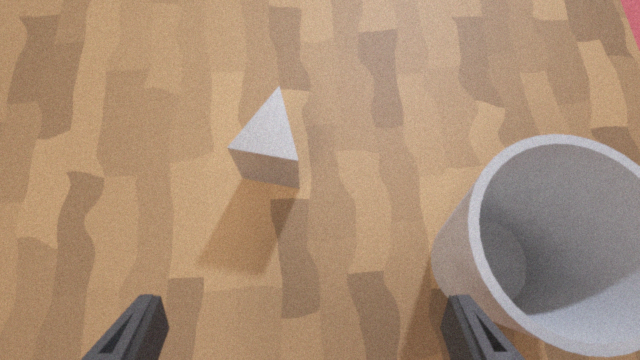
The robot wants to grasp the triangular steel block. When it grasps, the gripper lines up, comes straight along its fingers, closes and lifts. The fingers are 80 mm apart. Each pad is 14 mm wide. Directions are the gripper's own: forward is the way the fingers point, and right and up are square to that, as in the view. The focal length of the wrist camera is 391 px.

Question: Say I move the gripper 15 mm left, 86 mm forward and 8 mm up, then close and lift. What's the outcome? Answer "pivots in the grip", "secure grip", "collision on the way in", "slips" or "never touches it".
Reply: secure grip
